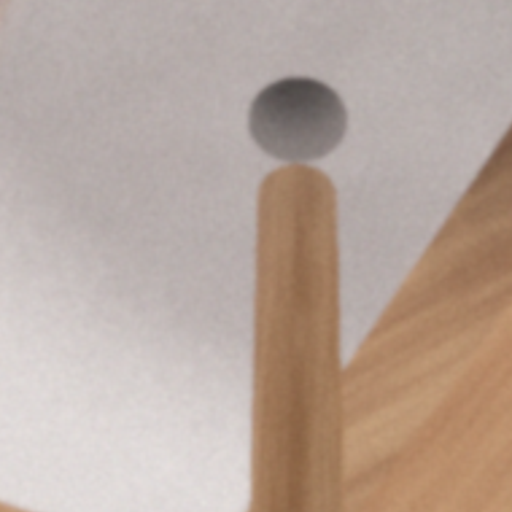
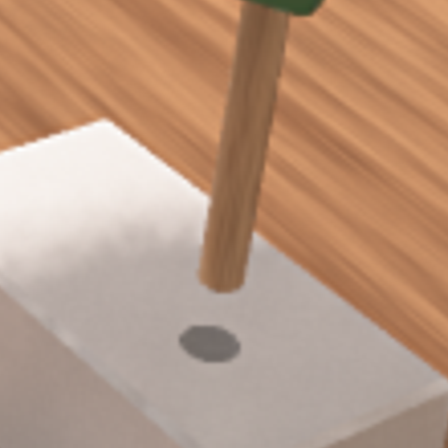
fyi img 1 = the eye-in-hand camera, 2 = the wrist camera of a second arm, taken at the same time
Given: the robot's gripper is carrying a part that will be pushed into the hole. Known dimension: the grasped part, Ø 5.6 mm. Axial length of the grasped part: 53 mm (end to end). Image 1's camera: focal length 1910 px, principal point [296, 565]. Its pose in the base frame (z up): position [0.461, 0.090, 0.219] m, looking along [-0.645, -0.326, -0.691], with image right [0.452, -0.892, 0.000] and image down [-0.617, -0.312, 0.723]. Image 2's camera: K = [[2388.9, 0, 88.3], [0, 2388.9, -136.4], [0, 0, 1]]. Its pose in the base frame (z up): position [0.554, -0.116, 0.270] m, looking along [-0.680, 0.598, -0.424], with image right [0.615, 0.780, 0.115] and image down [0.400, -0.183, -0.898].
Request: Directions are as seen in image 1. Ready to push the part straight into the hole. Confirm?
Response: Yes. It's lined up and straight, so slide it straight in.
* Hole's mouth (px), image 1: [297, 120]
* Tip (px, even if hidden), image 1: [297, 191]
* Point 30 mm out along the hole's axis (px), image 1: [297, 395]
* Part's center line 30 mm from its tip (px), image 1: [296, 494]
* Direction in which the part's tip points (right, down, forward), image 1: [0.00, -0.72, 0.69]
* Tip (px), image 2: [220, 282]
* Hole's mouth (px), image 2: [210, 343]
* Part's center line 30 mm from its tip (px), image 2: [257, 62]
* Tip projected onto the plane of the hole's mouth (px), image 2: [210, 343]
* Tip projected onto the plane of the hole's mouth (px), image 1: [297, 120]
